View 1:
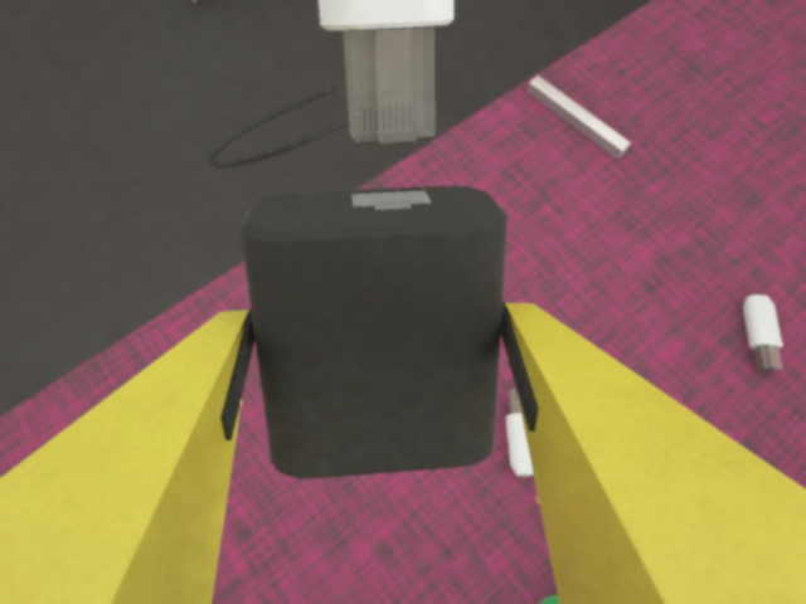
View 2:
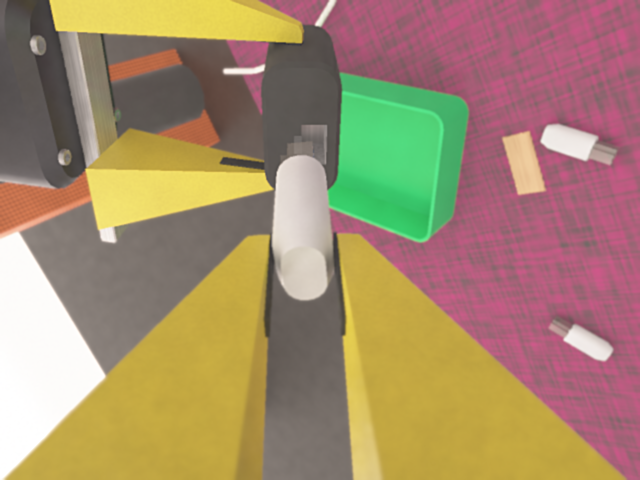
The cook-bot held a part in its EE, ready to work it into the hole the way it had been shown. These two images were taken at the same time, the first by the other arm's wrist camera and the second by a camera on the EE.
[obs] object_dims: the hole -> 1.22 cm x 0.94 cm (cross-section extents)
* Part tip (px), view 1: (391, 136)
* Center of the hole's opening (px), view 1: (390, 198)
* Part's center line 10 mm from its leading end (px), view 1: (388, 65)
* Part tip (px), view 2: (301, 161)
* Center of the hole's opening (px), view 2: (314, 145)
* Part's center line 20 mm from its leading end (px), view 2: (302, 198)
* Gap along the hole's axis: 10 mm
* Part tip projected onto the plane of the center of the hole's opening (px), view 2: (301, 145)
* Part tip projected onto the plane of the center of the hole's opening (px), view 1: (393, 204)
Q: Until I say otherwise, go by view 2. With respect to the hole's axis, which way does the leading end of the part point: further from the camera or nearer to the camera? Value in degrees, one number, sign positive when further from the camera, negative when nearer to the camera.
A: +1
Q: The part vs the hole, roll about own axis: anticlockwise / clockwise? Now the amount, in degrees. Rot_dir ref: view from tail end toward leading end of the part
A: 6 deg anticlockwise
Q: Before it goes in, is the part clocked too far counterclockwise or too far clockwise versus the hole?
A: counterclockwise
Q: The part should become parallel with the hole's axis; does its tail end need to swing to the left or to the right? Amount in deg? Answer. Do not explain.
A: 0 deg
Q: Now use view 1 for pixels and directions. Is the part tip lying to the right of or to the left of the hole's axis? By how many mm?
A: 0 mm
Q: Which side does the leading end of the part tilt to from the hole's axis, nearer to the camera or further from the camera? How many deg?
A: 0 deg
